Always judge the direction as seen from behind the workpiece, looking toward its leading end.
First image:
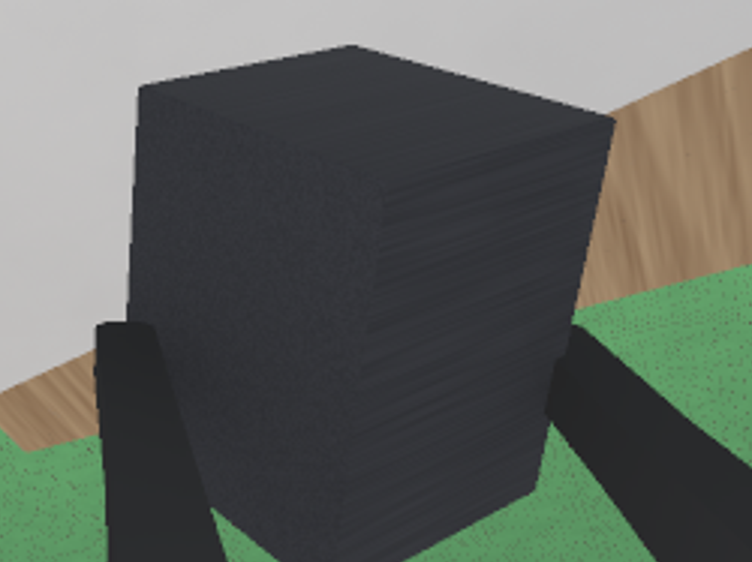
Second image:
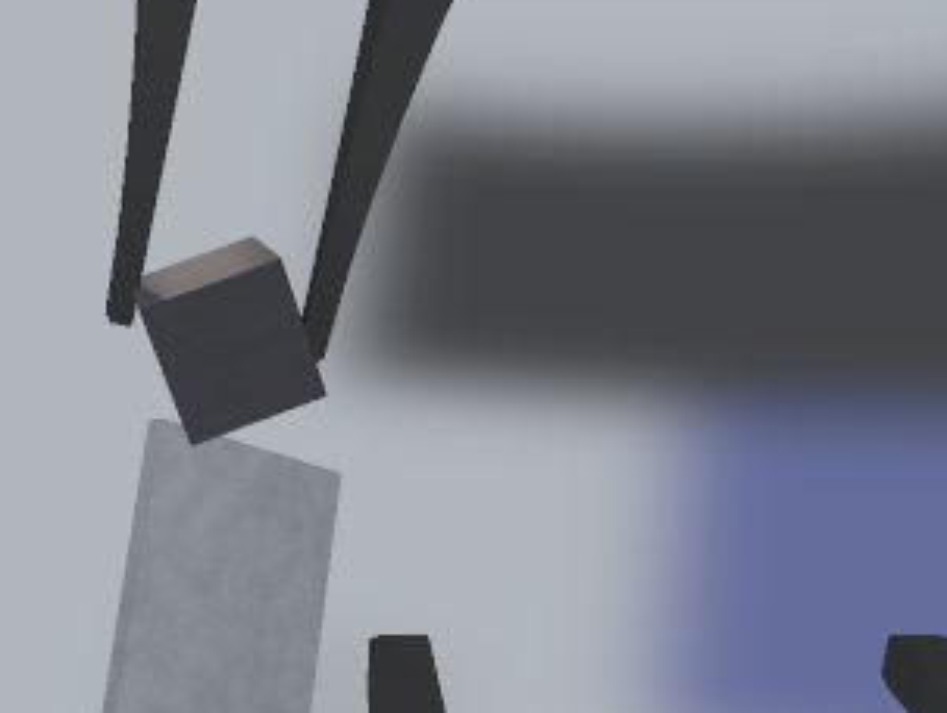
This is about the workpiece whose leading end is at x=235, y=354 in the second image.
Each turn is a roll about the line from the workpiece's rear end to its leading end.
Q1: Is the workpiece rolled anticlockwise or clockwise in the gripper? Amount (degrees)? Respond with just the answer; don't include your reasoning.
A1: Clockwise, 32 degrees
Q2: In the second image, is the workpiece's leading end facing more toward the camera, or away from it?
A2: Toward
